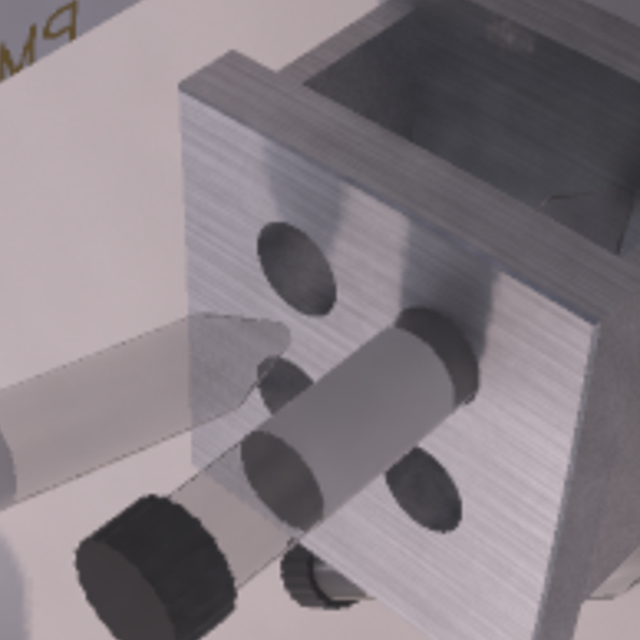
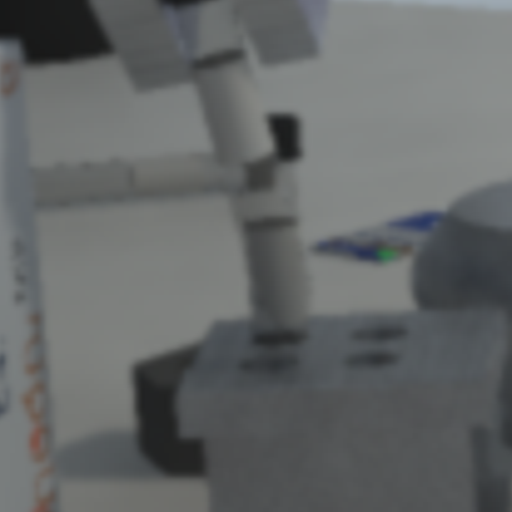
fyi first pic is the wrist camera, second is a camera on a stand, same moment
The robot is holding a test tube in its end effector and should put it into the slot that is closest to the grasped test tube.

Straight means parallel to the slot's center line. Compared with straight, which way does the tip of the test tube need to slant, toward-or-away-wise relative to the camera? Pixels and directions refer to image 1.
Toward the camera
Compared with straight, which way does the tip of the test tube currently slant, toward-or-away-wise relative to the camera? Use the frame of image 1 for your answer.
Away from the camera
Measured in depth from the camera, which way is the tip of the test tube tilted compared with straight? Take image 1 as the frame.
Away from the camera
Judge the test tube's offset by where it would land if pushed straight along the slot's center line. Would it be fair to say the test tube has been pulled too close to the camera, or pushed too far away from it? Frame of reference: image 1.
pushed
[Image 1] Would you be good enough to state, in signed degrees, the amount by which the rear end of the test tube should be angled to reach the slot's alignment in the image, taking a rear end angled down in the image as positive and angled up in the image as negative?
+11.1°
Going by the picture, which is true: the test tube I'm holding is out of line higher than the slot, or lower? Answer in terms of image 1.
lower
